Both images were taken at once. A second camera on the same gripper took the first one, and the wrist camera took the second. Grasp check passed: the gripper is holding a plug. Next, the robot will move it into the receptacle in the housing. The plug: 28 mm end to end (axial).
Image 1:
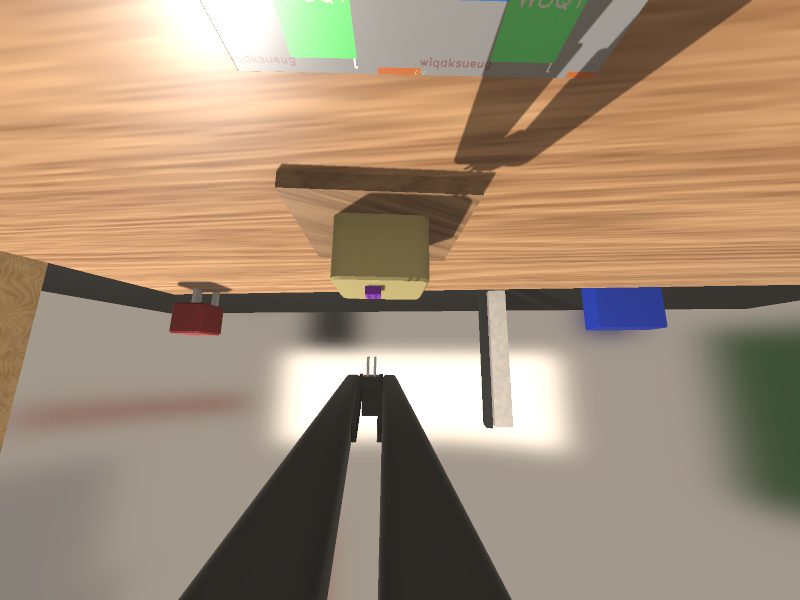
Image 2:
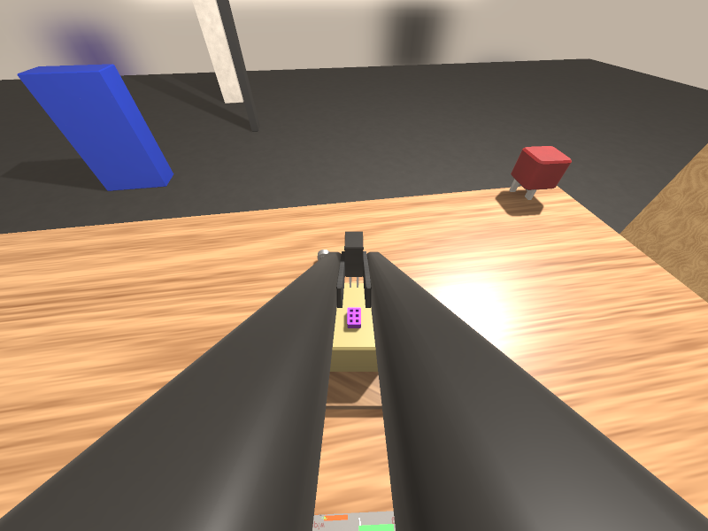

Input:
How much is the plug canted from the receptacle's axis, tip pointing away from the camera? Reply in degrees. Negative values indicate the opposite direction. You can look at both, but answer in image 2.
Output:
-3
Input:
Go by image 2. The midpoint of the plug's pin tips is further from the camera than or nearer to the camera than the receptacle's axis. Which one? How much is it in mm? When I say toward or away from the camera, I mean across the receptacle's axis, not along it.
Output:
further, 0.7 mm
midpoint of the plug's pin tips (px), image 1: (371, 356)
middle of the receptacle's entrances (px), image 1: (373, 296)
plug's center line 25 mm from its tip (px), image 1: (370, 407)
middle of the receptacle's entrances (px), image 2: (354, 315)
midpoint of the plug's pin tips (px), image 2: (354, 281)
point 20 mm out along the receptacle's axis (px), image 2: (354, 295)
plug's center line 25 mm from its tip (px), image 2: (353, 243)
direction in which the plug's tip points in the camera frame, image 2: [0.00, 0.71, 0.70]
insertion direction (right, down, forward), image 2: [0.00, 0.68, 0.74]
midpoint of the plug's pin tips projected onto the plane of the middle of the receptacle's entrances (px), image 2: (354, 314)
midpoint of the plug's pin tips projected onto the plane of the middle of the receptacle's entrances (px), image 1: (373, 296)
